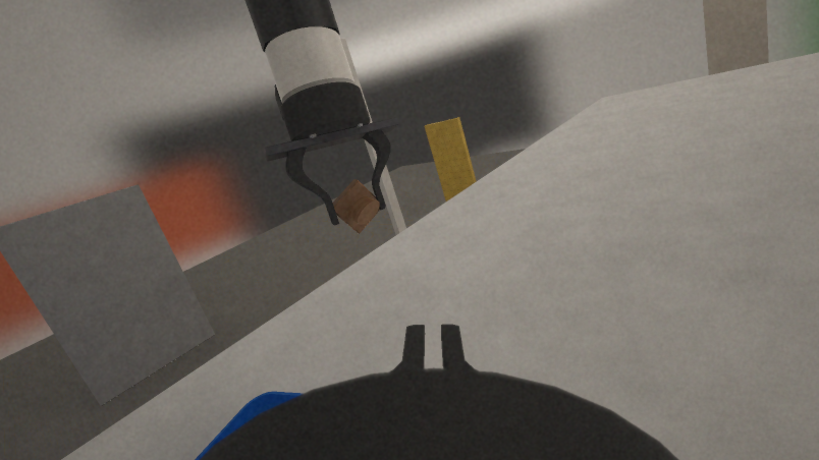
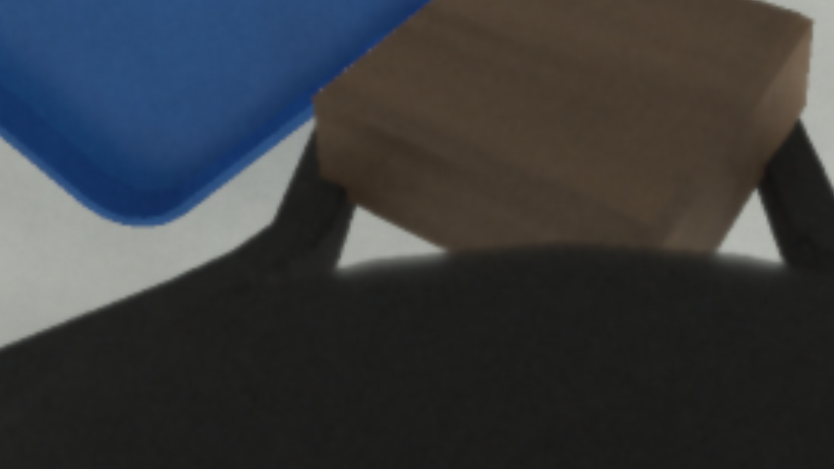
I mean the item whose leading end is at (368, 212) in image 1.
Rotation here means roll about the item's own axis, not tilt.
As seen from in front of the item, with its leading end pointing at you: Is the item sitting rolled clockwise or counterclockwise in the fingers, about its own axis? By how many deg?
Counterclockwise, 32°

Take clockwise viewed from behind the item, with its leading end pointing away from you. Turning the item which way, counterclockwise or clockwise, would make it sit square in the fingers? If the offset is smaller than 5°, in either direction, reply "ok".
Counterclockwise

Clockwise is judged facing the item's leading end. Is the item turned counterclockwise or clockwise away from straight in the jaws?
Counterclockwise

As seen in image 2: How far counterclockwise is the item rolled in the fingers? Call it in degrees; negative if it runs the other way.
-32
